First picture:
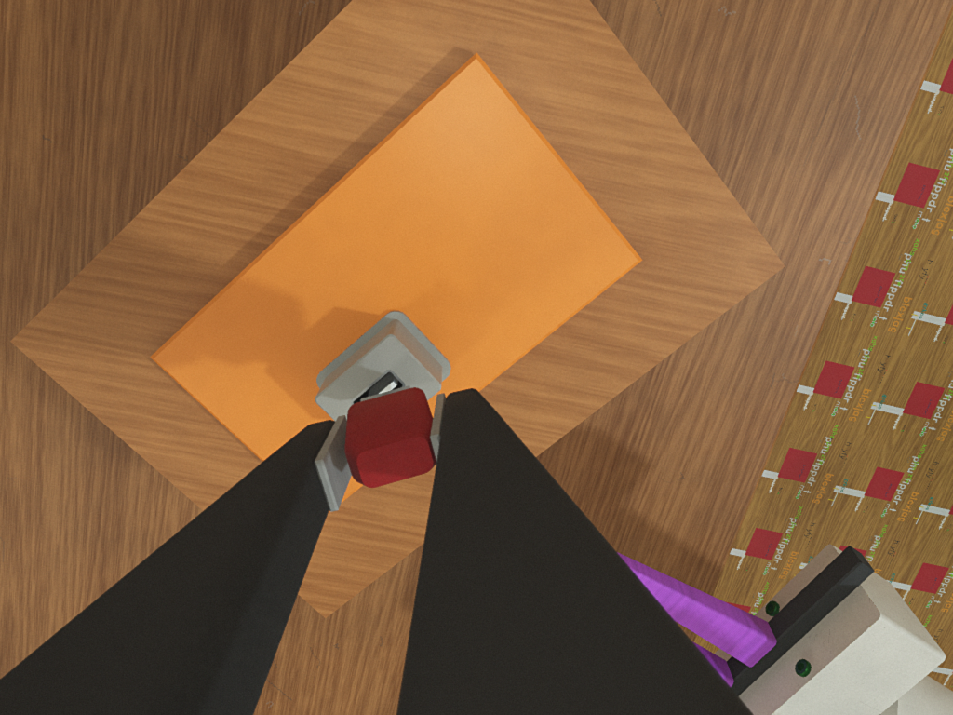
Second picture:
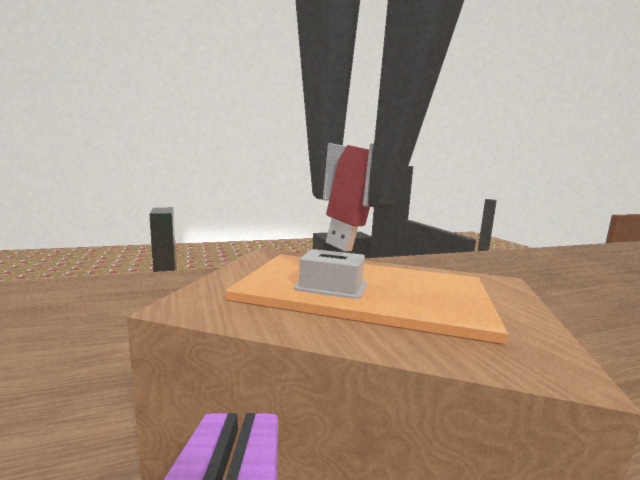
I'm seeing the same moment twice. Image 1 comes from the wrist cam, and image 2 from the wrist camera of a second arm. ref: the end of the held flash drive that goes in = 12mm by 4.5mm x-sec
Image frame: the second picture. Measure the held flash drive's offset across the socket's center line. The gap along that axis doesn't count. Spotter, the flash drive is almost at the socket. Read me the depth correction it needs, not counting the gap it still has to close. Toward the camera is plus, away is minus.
-2.1 mm

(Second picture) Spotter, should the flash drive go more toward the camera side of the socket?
No

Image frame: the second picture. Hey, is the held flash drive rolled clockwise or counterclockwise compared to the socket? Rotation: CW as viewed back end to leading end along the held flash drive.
Clockwise

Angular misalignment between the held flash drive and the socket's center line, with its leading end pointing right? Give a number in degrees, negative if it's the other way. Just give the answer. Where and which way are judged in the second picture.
-10.6

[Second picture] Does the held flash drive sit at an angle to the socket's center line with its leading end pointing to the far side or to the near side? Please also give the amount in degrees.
1.8 degrees to the far side

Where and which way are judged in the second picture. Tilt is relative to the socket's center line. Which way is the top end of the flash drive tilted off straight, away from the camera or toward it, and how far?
Toward the camera, 1.8 degrees

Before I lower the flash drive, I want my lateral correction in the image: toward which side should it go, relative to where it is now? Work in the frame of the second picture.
The left.
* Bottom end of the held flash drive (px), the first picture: (387, 400)
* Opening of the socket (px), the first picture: (377, 394)
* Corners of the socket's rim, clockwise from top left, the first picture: (352, 402), (389, 370), (403, 385), (366, 416)
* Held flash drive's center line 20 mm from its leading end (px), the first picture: (390, 425)
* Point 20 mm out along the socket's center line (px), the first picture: (367, 428)
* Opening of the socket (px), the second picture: (333, 256)
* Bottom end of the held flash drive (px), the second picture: (338, 246)
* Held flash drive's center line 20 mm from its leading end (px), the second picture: (349, 202)
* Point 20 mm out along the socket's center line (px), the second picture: (335, 212)
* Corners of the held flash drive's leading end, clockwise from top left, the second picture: (325, 242), (331, 241), (352, 251), (345, 251)
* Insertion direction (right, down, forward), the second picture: [-0.04, 0.97, 0.23]
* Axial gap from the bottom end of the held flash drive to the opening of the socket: 5.2 mm
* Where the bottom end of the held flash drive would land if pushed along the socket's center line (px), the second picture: (337, 258)
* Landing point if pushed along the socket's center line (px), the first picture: (390, 392)

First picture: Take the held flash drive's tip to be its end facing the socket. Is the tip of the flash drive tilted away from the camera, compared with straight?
Yes

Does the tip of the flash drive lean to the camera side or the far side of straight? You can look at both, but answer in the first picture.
It leans to the far side, by 9.4°.
